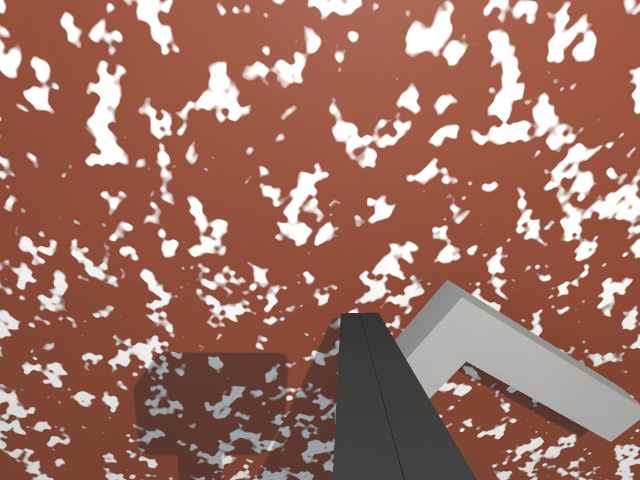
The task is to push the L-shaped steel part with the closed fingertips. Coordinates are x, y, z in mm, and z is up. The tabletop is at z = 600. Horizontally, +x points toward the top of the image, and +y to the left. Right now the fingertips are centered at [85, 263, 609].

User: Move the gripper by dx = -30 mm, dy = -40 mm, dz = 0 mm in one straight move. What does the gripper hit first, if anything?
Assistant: The L-shaped steel part

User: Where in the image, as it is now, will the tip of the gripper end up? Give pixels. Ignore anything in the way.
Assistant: [448, 379]

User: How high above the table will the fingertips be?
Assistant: 9 mm
